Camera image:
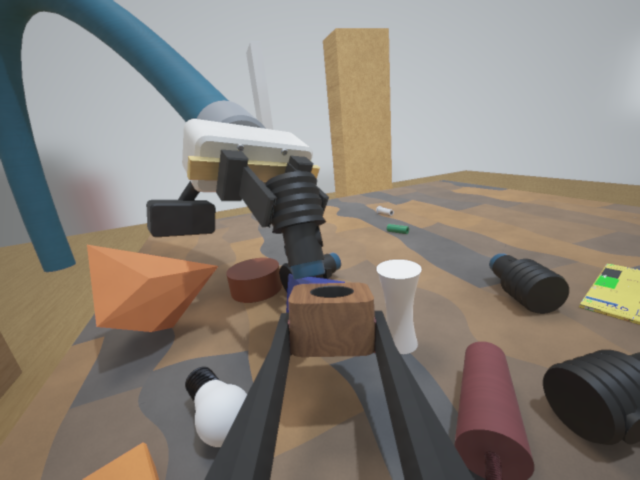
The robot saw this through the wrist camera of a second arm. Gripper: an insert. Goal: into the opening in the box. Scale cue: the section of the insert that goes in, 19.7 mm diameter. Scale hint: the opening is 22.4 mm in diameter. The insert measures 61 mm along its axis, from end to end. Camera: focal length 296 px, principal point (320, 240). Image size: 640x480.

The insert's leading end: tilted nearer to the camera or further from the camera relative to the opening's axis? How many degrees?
Nearer, 12°

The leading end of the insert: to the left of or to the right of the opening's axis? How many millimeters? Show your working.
Leading end at (309, 276), opening at (331, 291)
Gap along the axis ≈ 2.6 mm
Pushed straight in, it lands at (309, 280)
Its miss has a component of 21.8 px to the left
Scale that way ≈ 1.77 px/mm
Offset = 21.8 / 1.77 = 12.3 mm
Answer: Left, 12.3 mm

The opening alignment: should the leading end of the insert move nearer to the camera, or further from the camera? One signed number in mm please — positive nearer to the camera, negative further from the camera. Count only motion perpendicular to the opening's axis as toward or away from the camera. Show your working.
Leading end at (309, 276), opening at (331, 291)
Gap along the axis ≈ 2.6 mm
Pushed straight in, it lands at (309, 280)
Its miss has a component of 11.4 px further from the camera
Scale that way ≈ 0.46 px/mm
Offset = 11.4 / 0.46 = 24.8 mm
Answer: 24.8

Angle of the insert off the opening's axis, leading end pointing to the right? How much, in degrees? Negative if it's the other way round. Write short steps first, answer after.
Leading end at (309, 276)
50 mm back along its center line: (293, 197)
If it were straight, that would be at (306, 193)
The difference has a component of 14.1 px to the left
At about 1.65 px/mm, that's 14.1 / 1.65 = 8.5 mm
Its tail end leans asin(8.5 / 50) = 10° that way, so its leading end points to the right
Answer: 10
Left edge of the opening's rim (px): (310, 292)
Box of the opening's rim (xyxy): [310, 285, 353, 297]
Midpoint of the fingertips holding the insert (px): (297, 212)
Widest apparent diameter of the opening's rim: 43 px
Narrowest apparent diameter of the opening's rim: 12 px
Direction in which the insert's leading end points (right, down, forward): [0.21, 0.97, -0.10]
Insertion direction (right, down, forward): [0.03, 0.99, 0.10]
